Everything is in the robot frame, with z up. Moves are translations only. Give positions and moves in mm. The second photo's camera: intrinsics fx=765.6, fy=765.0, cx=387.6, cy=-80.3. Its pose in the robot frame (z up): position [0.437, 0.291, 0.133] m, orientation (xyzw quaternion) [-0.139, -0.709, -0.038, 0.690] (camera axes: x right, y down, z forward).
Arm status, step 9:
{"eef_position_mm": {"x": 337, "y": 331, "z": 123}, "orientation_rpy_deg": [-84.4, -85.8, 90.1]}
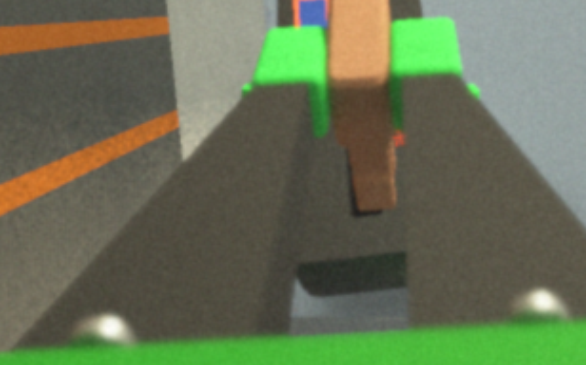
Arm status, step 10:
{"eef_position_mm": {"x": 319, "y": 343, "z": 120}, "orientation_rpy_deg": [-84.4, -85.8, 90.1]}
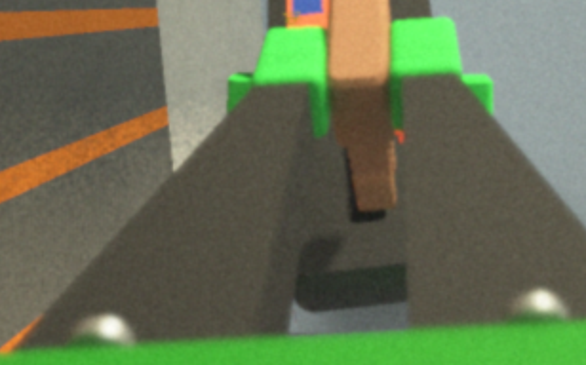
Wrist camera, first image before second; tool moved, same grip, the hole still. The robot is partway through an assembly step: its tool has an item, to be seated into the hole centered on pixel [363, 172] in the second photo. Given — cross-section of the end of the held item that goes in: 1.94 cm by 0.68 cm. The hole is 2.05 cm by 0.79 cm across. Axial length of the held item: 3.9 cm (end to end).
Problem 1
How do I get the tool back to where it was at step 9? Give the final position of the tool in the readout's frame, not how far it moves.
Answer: {"x": 337, "y": 331, "z": 123}
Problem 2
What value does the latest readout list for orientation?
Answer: [-84.4, -85.8, 90.1]
